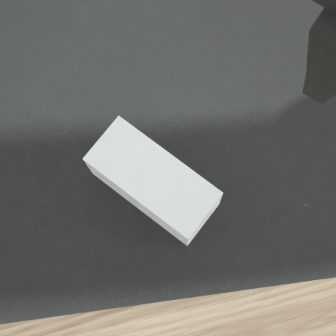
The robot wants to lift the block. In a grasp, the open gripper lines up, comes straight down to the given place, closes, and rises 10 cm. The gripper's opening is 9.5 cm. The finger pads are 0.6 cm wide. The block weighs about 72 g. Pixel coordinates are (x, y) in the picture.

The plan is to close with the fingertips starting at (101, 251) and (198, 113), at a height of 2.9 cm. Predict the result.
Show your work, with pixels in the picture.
Way in: clear.
The fingers overlap it by 0.6 cm from their tips.
Width at the pads: 3.1 cm
Once gripped, the pads press on it head-on.
Weight: about 72 g
Center of mass: (154, 182), 0.1 cm horizontally from the middle of where it's gripped
The pads can hold that.
Answer: It's held firmly, and lifts cleanly.
